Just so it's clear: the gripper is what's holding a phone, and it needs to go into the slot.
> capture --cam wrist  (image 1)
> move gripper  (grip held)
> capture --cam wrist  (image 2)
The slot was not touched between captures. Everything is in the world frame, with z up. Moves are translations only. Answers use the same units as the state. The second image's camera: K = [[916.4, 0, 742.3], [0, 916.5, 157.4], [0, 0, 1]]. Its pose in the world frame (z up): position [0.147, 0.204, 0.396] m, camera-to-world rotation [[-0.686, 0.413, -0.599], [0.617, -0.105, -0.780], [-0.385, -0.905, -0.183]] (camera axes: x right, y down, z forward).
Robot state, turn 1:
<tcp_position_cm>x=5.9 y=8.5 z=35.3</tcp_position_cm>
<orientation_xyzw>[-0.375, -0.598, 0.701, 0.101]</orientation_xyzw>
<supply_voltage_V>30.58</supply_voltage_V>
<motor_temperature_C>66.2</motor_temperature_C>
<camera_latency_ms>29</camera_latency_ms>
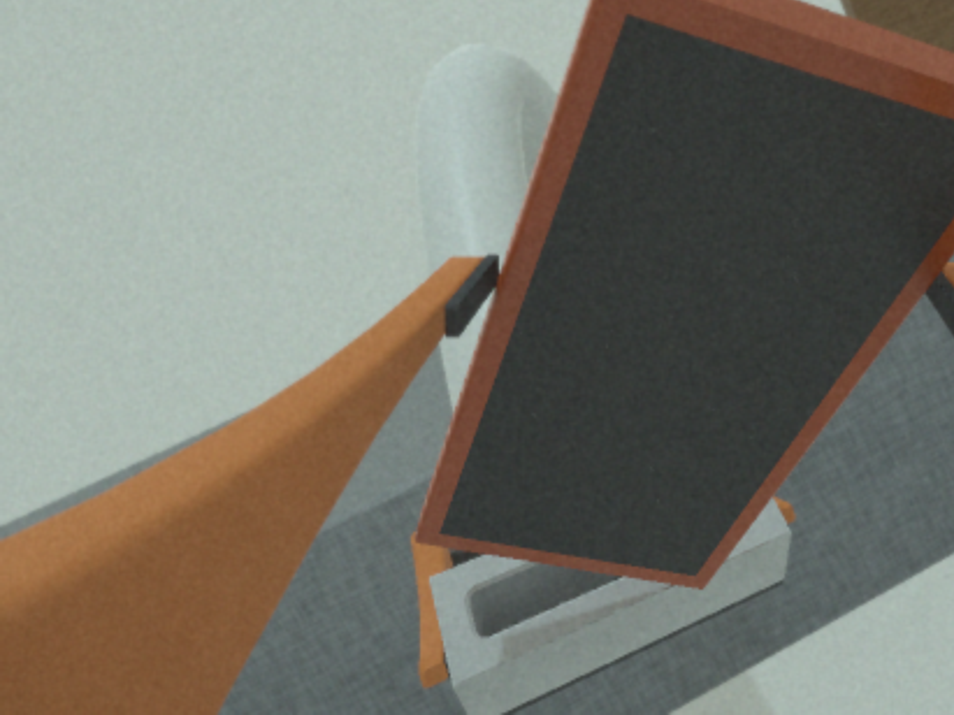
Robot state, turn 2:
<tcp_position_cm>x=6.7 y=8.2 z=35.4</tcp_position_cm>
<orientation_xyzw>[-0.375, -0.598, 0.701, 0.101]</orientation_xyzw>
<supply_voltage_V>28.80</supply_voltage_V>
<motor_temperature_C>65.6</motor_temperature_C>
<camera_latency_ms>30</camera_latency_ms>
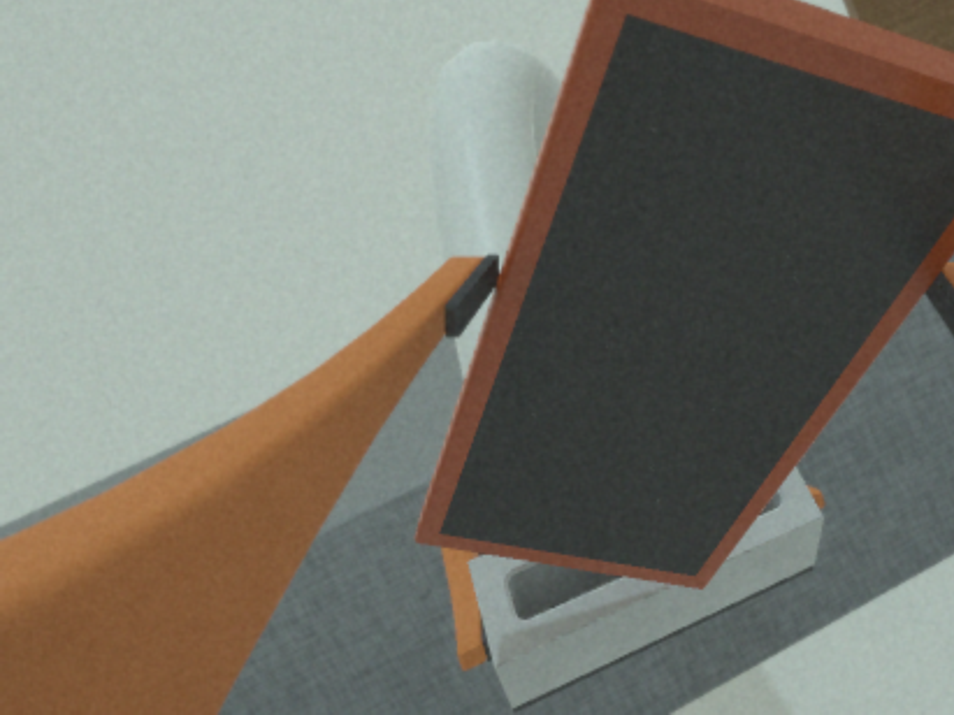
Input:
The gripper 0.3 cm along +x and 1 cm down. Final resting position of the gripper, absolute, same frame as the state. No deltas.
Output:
x=7.0 y=8.2 z=34.4
